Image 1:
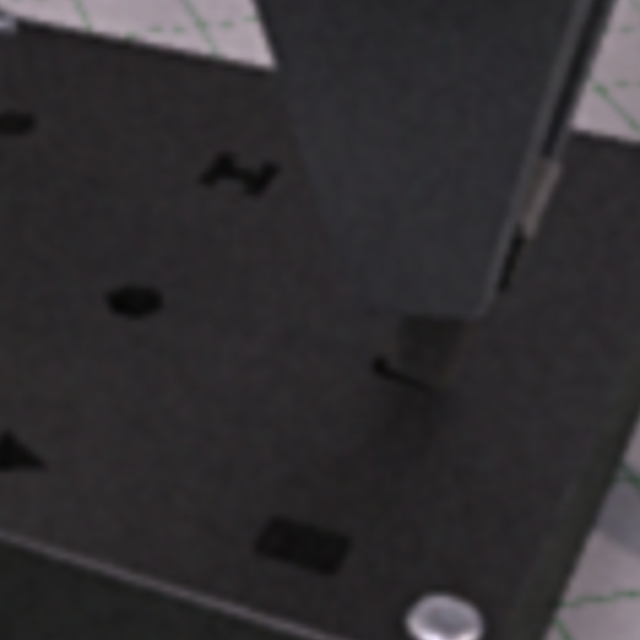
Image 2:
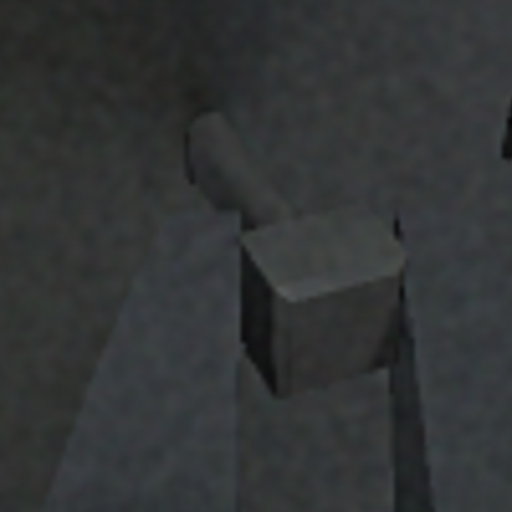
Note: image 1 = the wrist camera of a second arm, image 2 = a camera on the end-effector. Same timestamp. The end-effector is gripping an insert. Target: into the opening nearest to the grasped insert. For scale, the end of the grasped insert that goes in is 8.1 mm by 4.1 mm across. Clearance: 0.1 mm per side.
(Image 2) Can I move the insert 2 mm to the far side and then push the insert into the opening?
Not yet. Swing the insert's rear end 14° left and 9° to the far side, pivoting on its tip. Then make that move, and push it straight in.
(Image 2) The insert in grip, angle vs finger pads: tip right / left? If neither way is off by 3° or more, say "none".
Left
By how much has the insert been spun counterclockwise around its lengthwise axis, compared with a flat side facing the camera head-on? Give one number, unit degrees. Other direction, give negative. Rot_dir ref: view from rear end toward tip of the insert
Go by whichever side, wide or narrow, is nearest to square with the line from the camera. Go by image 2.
-28
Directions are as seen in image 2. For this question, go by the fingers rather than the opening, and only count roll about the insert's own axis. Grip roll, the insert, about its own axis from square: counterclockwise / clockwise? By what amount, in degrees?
Counterclockwise, 2°
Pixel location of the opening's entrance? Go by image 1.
(406, 371)
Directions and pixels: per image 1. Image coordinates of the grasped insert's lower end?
(421, 367)
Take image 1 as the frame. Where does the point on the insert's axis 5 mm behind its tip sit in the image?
(431, 339)
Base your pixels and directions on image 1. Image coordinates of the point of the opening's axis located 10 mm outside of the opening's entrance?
(418, 297)
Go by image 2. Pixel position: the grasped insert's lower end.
(210, 150)
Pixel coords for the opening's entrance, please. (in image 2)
(208, 155)
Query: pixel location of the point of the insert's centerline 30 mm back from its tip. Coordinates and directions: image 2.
(344, 332)
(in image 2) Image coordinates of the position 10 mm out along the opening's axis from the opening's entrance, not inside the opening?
(224, 227)
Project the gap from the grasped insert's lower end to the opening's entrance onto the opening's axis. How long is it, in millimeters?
1 mm
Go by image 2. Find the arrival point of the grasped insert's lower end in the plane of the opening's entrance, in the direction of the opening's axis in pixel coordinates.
(208, 143)
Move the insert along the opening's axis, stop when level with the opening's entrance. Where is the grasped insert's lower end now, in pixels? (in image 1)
(419, 375)
